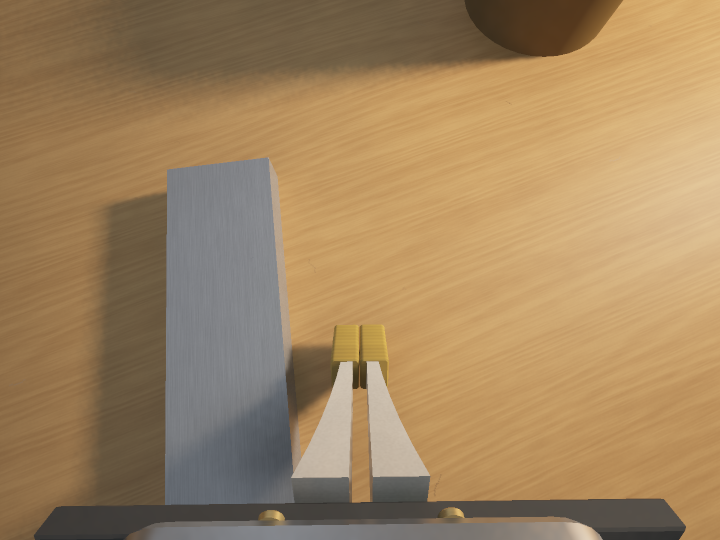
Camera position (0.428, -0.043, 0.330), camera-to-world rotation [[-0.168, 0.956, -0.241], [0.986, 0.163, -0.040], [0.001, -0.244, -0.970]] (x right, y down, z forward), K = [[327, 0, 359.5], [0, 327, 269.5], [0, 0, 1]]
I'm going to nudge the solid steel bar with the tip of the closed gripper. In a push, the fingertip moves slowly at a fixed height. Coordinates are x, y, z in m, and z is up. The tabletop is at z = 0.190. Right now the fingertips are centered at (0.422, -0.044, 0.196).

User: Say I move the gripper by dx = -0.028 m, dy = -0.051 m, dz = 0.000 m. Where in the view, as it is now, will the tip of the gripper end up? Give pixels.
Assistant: (252, 251)

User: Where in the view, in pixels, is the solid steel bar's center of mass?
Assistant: (231, 320)

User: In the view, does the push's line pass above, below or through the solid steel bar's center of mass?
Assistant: Above it

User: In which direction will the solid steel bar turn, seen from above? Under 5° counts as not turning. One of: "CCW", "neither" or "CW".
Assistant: CCW
